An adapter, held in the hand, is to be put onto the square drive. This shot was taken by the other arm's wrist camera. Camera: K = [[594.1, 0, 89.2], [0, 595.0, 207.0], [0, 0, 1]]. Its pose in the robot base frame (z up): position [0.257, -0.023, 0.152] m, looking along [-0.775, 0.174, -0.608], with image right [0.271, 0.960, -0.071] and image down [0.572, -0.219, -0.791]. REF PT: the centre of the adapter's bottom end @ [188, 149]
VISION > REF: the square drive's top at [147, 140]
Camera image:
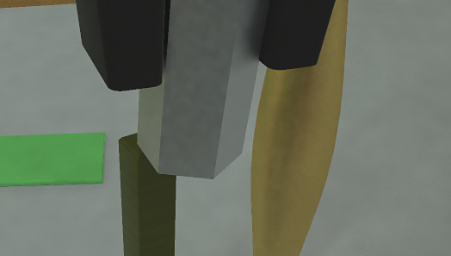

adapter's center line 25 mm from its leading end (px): [201, 32]
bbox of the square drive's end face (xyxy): [121, 127, 173, 154]
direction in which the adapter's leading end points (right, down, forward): [0.02, 0.75, 0.66]
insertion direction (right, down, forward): [0.07, 0.79, 0.61]
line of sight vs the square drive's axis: 59 degrees
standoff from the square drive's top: 1.0 mm
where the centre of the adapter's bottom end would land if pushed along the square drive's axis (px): [188, 153]
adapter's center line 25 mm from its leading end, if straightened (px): [192, 28]
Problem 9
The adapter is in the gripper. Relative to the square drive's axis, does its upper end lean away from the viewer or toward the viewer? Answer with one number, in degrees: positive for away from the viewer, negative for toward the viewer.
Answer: -4
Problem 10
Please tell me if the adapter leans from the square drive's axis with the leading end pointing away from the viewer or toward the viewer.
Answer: away
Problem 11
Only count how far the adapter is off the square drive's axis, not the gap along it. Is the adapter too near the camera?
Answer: Yes
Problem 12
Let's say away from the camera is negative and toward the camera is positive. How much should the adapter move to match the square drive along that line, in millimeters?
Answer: -5.2 mm
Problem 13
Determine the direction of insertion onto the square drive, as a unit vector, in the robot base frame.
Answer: [0.00, 0.00, -1.00]
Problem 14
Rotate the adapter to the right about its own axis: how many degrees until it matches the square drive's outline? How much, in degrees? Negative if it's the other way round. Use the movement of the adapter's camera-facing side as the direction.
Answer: 35
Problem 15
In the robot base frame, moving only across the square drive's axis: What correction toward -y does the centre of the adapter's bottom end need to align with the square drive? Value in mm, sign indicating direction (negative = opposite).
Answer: 5.9
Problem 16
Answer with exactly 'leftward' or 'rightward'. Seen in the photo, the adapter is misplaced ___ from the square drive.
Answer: rightward
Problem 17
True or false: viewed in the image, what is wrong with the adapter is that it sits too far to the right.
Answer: True
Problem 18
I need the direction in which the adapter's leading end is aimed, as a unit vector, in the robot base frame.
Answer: [-0.08, -0.03, -1.00]
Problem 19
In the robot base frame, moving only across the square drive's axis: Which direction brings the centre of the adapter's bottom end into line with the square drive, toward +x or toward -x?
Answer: -x
